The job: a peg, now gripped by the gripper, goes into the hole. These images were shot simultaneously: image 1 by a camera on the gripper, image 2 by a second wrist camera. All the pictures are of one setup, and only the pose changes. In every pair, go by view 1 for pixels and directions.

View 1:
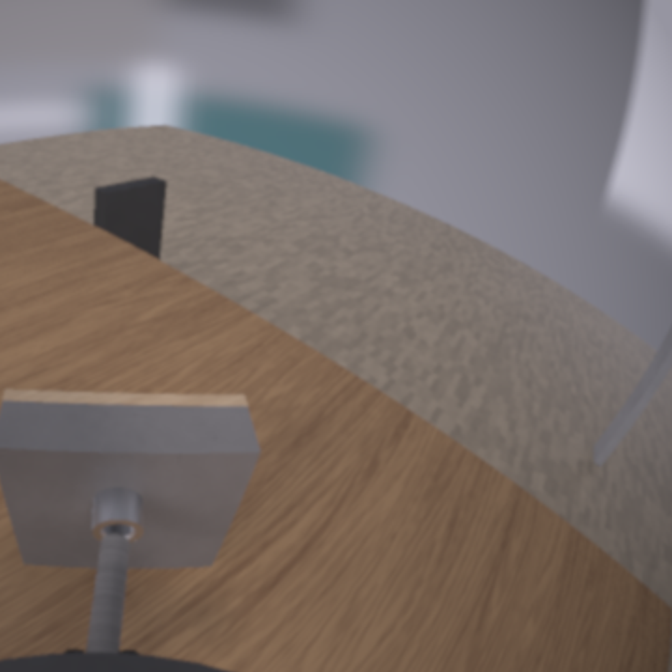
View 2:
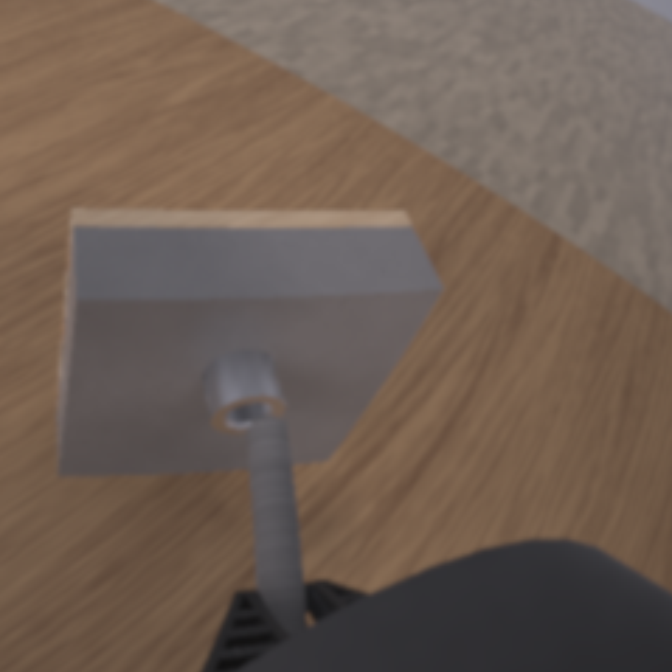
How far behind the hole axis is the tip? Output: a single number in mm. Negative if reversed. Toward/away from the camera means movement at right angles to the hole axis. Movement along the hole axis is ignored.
-12.4
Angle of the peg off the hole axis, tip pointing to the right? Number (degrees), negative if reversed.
+6
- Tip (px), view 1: (116, 537)
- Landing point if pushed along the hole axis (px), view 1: (116, 513)

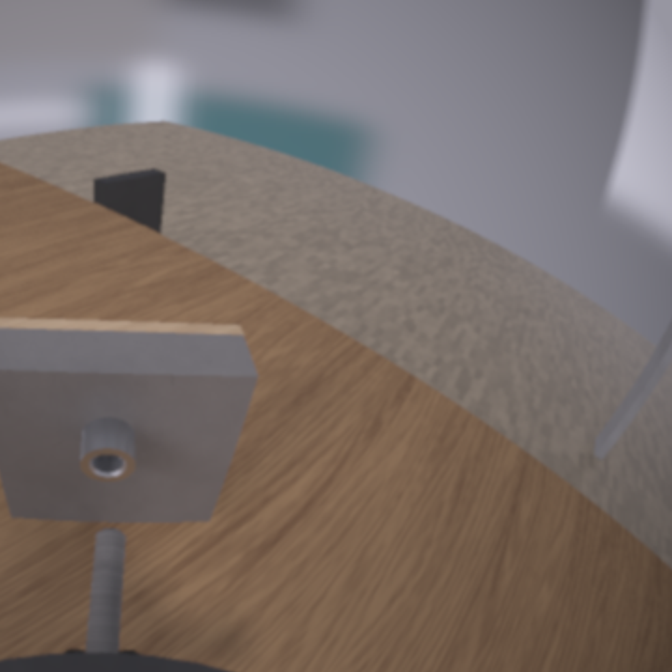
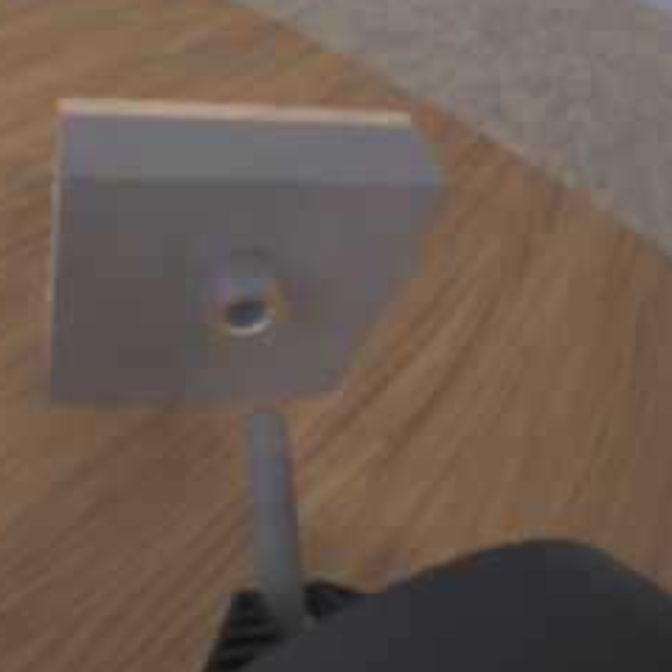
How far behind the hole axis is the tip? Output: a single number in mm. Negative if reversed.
+6.3
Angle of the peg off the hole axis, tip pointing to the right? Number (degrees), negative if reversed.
+4
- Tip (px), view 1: (111, 531)
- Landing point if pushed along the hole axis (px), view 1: (111, 477)
